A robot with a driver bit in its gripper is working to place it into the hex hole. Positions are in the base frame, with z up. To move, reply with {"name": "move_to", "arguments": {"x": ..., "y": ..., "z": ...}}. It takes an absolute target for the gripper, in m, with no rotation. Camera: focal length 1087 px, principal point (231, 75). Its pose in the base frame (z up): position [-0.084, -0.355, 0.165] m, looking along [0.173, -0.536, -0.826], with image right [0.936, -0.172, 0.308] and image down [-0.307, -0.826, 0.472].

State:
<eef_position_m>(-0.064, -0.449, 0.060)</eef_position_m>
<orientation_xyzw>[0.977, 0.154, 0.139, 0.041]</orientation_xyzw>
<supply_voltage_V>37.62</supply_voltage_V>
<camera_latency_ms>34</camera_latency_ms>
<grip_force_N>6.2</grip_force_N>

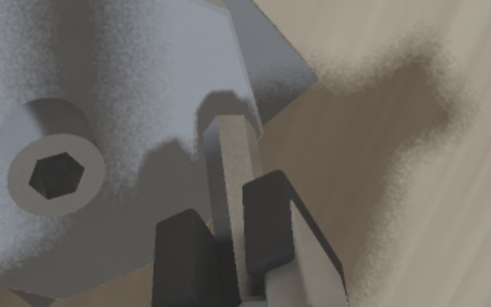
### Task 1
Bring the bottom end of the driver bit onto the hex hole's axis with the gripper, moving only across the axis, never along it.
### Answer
{"name": "move_to", "arguments": {"x": -0.089, "y": -0.448, "z": 0.060}}

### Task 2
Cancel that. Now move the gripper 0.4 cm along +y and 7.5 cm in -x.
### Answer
{"name": "move_to", "arguments": {"x": -0.139, "y": -0.445, "z": 0.060}}
